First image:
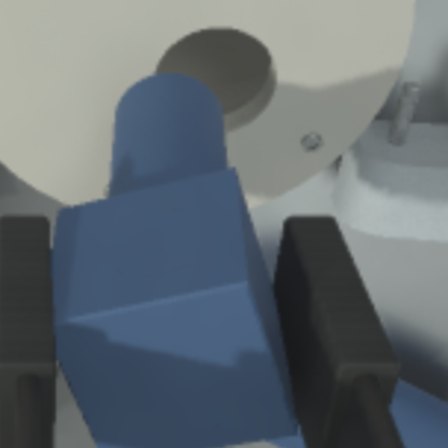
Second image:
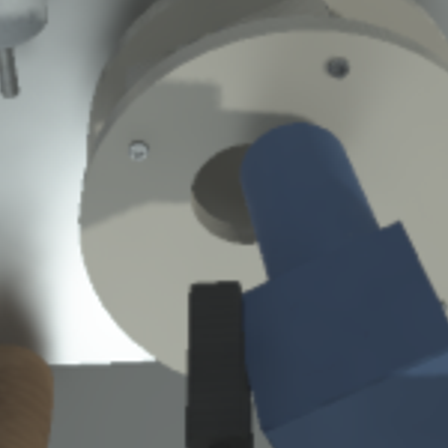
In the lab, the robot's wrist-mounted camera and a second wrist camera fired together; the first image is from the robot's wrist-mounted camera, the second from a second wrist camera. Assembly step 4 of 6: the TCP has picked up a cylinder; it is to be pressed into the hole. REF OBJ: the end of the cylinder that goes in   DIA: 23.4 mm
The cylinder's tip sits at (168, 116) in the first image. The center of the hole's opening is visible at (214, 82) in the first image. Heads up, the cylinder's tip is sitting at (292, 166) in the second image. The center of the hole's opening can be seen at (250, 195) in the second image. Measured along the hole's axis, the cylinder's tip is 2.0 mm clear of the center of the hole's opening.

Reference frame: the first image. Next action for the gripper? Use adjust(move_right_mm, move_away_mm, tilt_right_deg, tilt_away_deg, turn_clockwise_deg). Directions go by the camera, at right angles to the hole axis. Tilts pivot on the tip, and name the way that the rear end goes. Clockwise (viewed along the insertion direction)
adjust(11.2, -4.8, 4, 2, 0)
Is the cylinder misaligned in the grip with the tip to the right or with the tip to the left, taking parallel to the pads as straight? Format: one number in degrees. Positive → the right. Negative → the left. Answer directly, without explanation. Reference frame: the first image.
+7
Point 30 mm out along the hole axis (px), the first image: (233, 156)
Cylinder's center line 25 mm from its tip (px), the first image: (169, 177)
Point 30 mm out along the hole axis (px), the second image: (261, 276)
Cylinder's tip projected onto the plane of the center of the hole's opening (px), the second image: (291, 161)
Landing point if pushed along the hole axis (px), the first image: (167, 112)
